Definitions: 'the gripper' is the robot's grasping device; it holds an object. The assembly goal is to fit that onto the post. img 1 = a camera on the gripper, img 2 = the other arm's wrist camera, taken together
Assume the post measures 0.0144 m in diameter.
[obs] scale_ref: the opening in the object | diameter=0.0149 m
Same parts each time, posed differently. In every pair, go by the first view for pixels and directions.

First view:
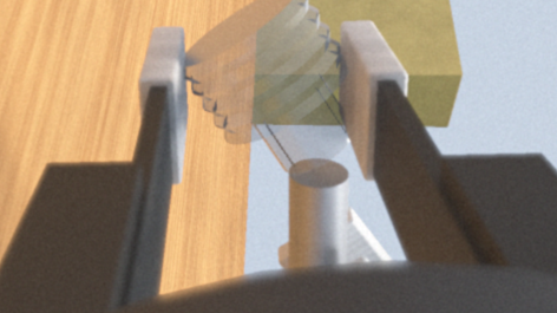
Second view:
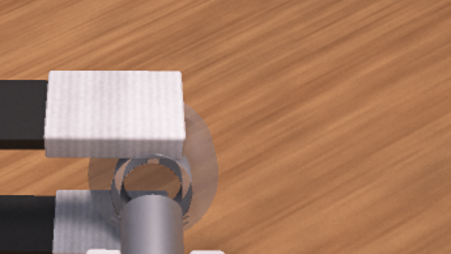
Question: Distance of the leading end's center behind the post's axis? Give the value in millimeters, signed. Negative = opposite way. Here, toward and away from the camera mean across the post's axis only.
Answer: 0.0
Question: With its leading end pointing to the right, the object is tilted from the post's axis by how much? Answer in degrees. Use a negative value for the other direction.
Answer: 32
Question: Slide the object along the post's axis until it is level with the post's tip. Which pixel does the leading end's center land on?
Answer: (318, 172)

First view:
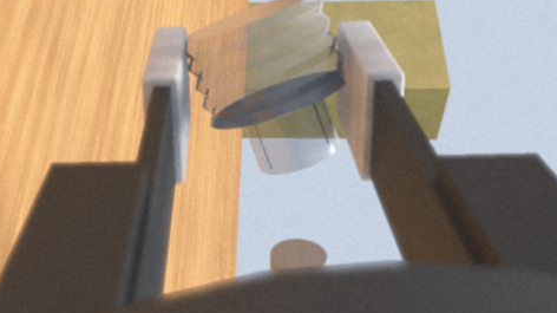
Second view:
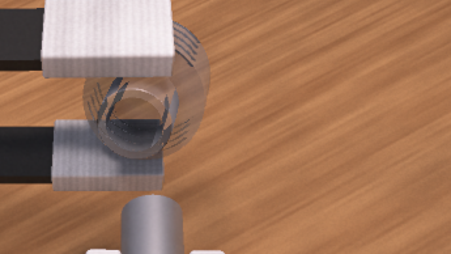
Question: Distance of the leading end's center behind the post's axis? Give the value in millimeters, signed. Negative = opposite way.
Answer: -4.1
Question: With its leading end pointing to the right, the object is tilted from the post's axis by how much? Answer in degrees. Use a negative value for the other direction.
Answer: 20
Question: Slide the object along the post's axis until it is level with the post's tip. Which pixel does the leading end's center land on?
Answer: (299, 264)
